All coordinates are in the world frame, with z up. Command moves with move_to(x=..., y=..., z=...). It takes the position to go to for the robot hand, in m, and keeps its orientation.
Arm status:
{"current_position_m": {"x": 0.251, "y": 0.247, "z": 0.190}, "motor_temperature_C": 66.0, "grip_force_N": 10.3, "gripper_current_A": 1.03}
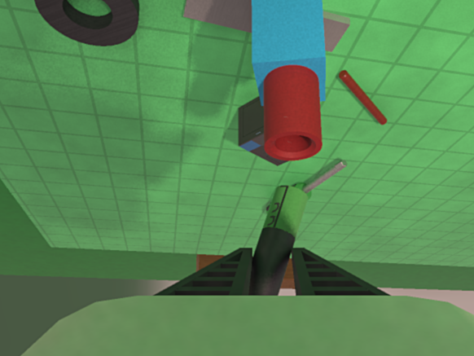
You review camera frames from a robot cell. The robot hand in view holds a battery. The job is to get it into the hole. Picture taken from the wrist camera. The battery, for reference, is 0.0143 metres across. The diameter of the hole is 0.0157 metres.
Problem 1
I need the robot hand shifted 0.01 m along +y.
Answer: move_to(x=0.251, y=0.257, z=0.190)
